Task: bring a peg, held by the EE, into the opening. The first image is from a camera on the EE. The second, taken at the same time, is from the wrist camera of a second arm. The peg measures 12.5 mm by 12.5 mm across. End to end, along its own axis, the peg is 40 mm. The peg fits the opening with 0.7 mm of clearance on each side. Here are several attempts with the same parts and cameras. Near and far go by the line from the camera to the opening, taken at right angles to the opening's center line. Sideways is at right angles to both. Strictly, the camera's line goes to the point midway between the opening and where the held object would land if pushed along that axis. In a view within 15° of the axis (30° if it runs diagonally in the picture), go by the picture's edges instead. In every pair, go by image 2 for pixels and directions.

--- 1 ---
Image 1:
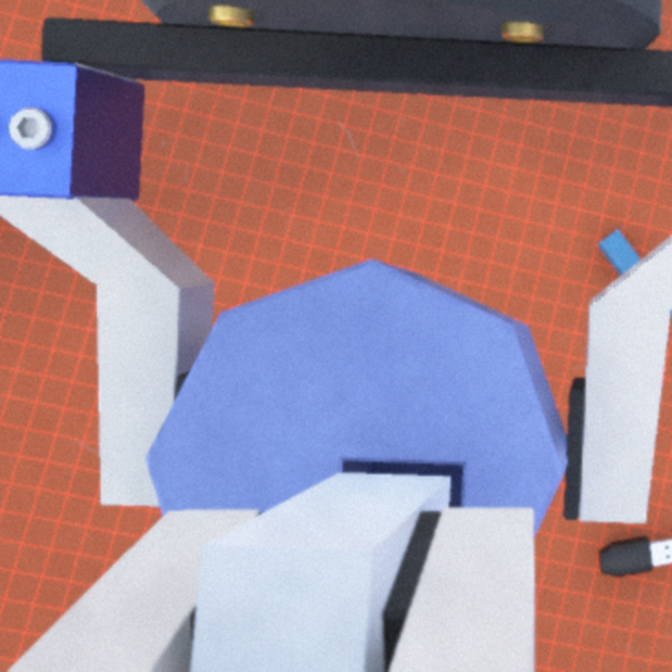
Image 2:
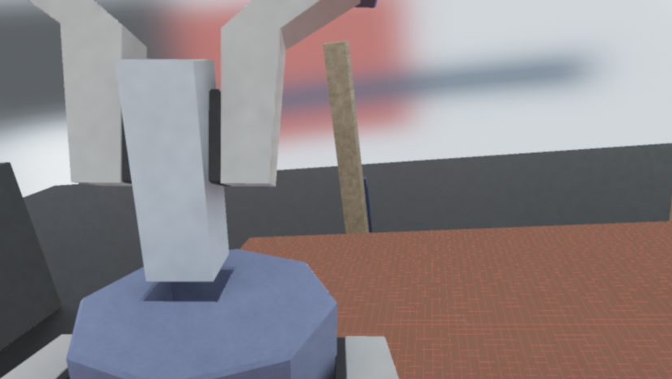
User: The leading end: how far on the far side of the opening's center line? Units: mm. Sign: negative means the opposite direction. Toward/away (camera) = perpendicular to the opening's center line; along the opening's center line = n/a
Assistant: +0.1

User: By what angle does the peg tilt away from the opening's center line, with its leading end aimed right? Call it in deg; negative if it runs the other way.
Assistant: 0

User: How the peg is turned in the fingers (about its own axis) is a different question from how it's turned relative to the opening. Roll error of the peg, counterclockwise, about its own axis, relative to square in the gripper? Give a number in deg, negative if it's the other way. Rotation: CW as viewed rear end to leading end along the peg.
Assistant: -2

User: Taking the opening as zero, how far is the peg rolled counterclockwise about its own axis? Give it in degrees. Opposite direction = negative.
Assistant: 0

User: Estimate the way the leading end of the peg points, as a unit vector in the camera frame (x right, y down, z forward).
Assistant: [-0.01, 0.95, 0.31]

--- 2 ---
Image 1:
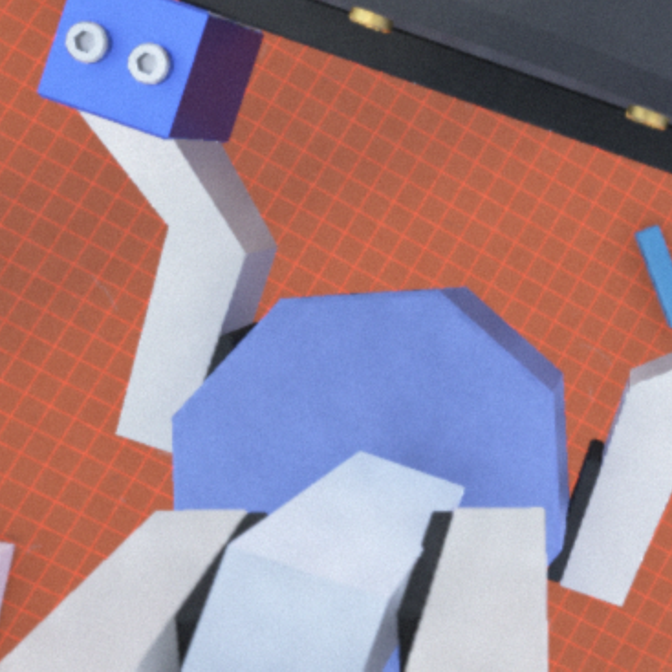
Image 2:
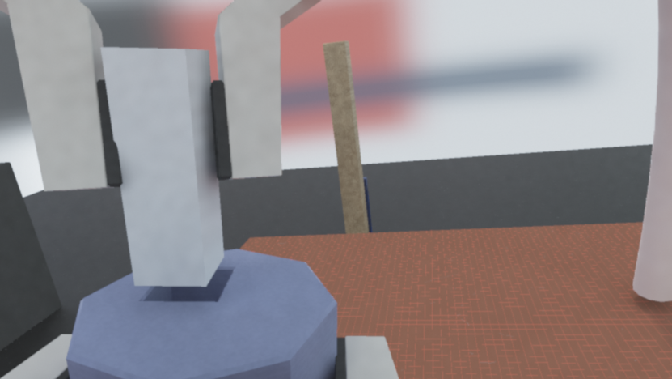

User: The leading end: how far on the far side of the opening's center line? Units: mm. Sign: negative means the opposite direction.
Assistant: -4.7

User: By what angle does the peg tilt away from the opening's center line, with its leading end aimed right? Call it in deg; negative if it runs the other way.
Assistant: 0

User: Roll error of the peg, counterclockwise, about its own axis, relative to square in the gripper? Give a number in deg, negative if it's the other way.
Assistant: -19

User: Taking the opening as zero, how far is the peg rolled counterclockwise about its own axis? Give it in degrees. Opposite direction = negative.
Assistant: 0

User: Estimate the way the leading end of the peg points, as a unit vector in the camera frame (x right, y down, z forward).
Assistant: [-0.02, 0.95, 0.31]

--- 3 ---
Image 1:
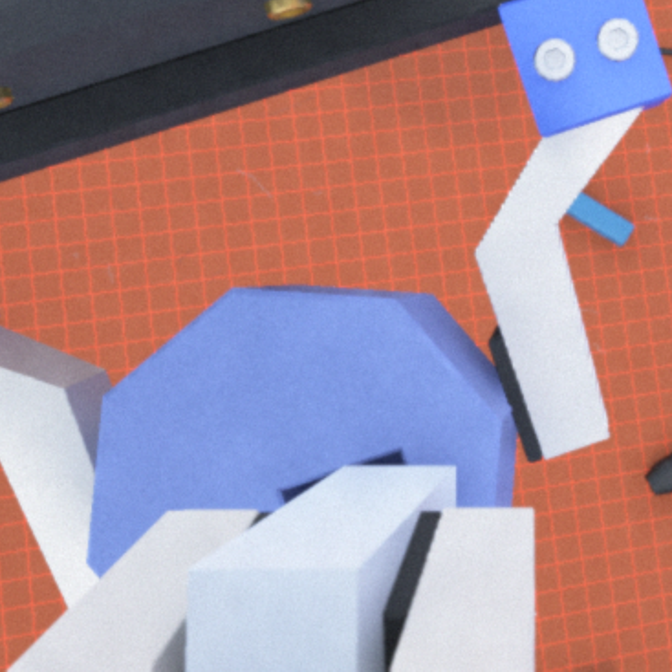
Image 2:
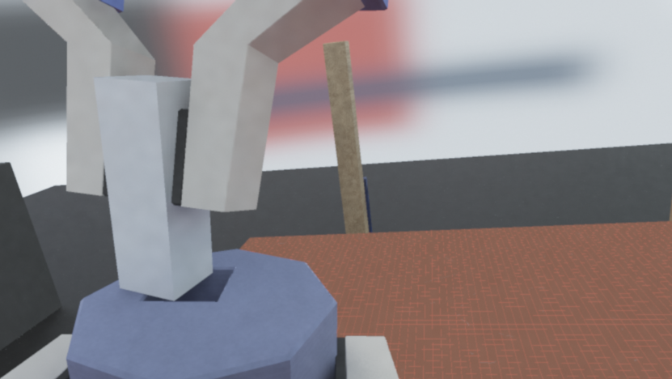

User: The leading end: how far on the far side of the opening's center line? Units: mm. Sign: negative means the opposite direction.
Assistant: +2.1

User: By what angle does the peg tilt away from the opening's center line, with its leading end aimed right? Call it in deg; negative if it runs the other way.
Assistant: -1

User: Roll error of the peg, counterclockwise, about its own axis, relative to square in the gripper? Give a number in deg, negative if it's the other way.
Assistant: 0

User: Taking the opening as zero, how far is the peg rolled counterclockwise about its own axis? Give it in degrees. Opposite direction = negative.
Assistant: -19

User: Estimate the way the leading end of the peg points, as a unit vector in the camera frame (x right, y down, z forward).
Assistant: [-0.05, 0.95, 0.32]
